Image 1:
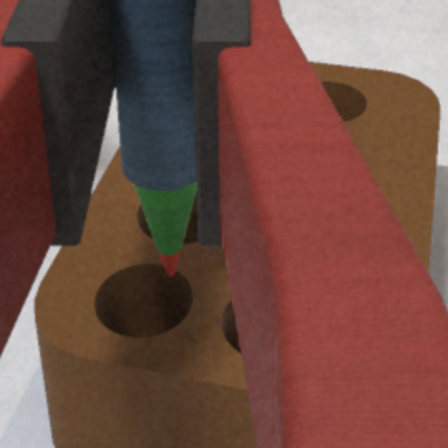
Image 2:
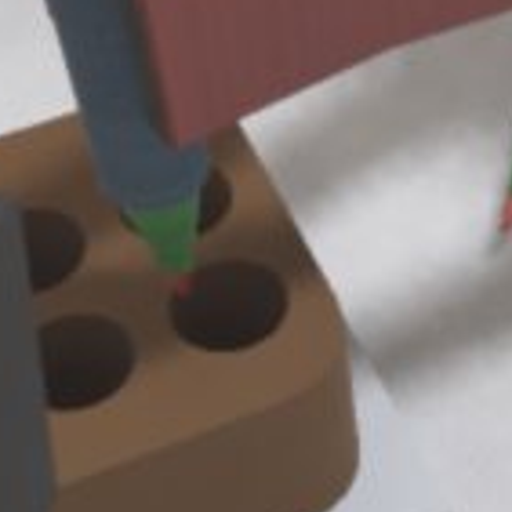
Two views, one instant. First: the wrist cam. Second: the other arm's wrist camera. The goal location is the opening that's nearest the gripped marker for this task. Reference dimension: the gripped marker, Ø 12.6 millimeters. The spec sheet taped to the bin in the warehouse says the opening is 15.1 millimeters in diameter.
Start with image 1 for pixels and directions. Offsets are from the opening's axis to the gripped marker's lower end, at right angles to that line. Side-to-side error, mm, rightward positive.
4.3 mm

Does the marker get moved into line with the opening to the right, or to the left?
left

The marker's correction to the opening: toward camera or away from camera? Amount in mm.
Toward camera, 3.2 mm.
